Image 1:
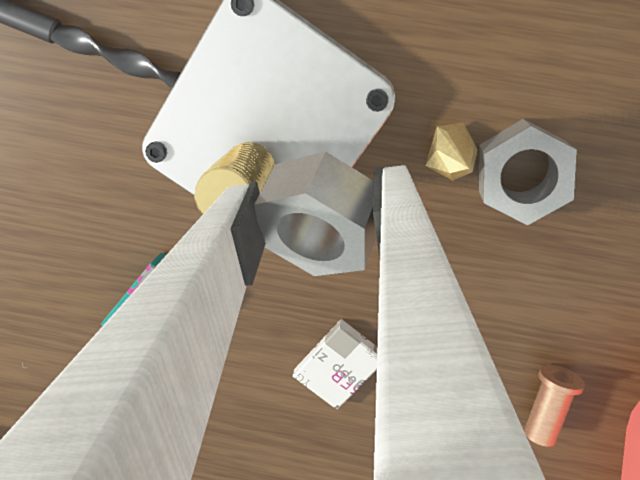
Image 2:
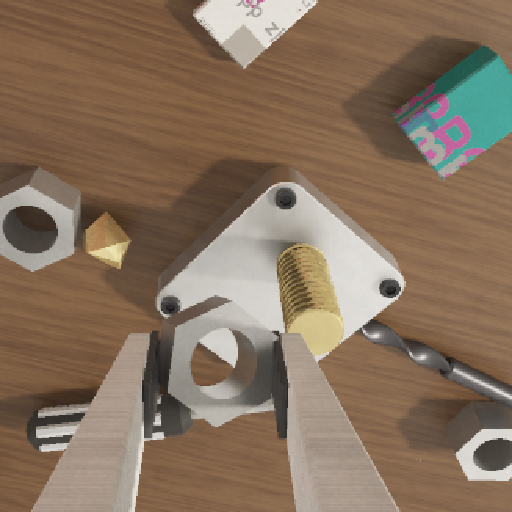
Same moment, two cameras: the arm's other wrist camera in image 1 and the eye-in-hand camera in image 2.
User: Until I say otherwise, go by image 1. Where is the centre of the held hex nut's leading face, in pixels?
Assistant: [328, 195]

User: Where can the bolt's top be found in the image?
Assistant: [223, 196]

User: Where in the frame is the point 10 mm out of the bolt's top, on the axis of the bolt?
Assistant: [213, 208]

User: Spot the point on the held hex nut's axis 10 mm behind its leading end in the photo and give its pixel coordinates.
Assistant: [315, 226]

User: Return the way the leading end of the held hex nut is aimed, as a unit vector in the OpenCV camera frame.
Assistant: [0.32, -0.75, 0.58]

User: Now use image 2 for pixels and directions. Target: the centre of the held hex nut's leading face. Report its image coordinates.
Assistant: [207, 353]

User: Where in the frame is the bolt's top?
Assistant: [315, 333]

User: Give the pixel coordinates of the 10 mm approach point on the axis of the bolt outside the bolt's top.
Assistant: [320, 358]

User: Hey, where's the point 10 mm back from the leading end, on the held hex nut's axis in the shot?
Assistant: [219, 360]

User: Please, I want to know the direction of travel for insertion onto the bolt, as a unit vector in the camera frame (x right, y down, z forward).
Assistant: [0.00, -0.46, 0.89]

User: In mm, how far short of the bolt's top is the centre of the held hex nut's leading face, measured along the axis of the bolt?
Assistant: 9 mm

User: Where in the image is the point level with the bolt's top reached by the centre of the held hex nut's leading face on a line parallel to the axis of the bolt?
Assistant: [207, 331]

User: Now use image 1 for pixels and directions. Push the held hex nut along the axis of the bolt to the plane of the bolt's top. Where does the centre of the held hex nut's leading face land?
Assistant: [332, 186]

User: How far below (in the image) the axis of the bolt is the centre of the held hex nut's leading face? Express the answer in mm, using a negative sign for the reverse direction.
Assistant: -4

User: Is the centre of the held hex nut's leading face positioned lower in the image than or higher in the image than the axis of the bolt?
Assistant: Higher

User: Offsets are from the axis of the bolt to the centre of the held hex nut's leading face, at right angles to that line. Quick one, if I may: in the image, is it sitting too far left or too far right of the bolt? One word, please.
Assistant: right

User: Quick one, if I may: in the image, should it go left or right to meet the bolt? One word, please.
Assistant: left

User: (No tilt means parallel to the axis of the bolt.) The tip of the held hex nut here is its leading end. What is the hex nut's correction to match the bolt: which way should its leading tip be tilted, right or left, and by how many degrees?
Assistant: Left, 13 degrees

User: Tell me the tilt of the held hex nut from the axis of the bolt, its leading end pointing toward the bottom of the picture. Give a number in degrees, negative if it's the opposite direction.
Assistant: -30

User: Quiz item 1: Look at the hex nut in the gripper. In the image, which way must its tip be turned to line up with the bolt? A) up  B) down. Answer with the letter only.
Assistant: B

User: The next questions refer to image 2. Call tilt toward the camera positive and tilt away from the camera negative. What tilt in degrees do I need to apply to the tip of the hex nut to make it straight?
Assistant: +27°
